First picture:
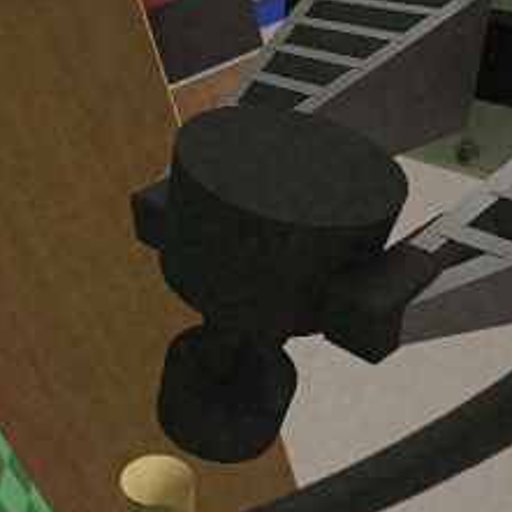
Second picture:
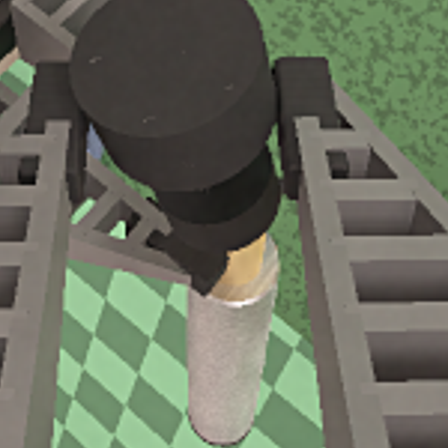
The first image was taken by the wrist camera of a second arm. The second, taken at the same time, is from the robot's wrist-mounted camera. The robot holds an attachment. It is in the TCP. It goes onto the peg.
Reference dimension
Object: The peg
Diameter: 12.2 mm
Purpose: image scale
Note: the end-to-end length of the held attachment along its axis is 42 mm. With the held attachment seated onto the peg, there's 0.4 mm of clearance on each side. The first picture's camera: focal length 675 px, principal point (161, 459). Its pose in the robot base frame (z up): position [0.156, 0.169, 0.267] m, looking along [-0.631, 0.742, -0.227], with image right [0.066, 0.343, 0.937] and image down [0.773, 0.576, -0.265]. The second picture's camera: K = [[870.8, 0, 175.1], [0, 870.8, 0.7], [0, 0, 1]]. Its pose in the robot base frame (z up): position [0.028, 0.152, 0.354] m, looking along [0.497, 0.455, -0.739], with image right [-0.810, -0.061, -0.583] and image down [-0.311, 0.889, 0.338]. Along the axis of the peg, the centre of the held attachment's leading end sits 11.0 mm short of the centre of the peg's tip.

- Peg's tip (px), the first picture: (157, 479)
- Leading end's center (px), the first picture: (217, 416)
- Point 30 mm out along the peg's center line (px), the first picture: (155, 319)
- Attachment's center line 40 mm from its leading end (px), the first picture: (287, 174)
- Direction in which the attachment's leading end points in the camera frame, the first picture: [-0.13, 0.63, 0.77]
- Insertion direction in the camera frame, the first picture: [0.01, 0.75, 0.67]
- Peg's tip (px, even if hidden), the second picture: (239, 181)
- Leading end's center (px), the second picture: (222, 198)
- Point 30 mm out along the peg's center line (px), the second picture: (246, 86)
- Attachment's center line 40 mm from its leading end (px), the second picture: (167, 58)
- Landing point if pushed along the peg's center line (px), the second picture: (220, 228)
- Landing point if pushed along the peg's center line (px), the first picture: (214, 467)
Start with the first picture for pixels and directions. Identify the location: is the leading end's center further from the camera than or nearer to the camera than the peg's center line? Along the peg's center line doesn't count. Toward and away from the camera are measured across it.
Further
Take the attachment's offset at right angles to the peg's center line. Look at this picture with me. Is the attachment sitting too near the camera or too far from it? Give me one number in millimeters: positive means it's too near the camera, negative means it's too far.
-3 mm
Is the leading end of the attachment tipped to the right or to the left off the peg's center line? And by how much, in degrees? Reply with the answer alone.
Left, 8 degrees
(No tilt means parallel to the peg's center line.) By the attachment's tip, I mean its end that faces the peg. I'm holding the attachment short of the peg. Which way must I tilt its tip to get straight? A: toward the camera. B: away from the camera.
A
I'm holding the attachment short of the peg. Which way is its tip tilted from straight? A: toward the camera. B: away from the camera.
B
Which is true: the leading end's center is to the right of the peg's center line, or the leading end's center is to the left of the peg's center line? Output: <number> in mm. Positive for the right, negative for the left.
+9
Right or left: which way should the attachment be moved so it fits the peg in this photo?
left
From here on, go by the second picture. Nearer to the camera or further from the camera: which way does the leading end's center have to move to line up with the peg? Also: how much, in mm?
Further, 10 mm
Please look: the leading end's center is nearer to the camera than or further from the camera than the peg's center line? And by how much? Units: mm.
Nearer, 10 mm
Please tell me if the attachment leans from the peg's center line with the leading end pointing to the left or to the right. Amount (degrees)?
Right, 12 degrees
